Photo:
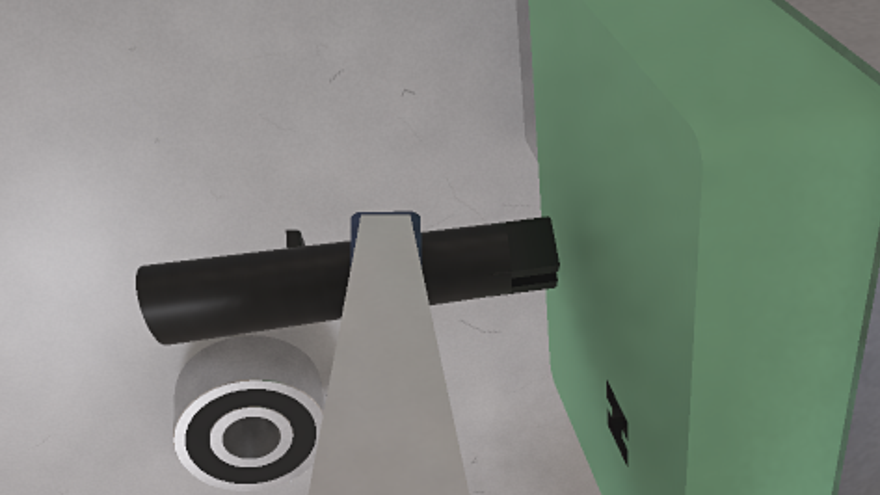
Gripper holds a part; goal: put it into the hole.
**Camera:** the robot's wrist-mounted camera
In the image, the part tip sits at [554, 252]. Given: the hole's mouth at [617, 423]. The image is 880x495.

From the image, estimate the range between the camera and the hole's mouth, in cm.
13.5 cm
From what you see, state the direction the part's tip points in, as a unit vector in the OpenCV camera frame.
[0.99, -0.13, -0.02]
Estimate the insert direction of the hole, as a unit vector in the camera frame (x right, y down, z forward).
[0.98, -0.20, 0.07]
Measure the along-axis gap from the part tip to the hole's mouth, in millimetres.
3.6
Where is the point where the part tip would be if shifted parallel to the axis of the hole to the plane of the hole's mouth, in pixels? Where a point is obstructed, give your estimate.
[580, 246]
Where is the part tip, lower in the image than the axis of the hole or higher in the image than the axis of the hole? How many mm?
23.4 mm higher
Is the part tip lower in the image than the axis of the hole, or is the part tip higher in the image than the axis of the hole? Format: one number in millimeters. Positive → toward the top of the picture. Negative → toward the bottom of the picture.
23.4
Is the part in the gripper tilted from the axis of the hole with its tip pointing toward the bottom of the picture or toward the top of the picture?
down
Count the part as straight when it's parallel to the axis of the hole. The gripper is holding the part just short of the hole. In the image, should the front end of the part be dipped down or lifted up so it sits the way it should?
up
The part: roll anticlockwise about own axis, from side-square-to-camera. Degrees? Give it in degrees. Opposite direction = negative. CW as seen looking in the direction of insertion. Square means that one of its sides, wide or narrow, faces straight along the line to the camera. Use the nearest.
25
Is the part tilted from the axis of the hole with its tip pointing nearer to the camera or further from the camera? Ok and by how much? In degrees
4° nearer
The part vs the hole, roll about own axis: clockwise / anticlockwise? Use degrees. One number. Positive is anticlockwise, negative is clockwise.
-28
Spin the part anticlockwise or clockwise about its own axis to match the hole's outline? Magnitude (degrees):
28° anticlockwise
